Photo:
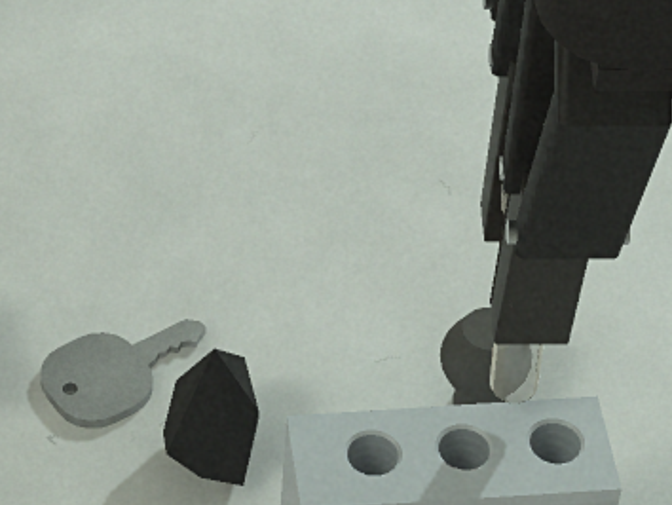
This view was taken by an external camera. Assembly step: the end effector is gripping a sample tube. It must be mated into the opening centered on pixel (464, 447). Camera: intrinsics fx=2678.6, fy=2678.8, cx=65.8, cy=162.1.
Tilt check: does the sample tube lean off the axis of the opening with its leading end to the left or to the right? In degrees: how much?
Right, 1.3°
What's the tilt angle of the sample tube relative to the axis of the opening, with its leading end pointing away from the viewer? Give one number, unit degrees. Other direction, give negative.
14.0
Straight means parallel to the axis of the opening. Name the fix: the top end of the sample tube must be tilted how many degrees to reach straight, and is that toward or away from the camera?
14.0 degrees away from the camera
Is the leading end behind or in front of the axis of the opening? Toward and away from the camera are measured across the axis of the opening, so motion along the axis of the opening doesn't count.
Behind
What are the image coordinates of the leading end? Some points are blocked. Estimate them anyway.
x=513, y=383
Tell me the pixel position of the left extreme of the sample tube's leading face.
x=492, y=380
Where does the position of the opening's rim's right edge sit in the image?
x=490, y=451
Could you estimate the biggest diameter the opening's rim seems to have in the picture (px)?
52 px
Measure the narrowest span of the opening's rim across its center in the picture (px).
40 px
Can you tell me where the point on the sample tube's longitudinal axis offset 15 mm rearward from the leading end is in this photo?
x=517, y=354
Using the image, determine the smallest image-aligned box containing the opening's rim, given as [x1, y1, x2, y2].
[438, 426, 490, 467]
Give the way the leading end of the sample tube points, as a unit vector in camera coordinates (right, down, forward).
[0.09, 0.50, 0.86]
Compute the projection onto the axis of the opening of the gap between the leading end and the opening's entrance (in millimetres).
7.1 mm
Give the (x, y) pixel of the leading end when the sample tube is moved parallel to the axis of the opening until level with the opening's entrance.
x=510, y=403
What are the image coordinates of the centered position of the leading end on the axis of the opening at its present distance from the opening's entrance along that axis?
x=467, y=427
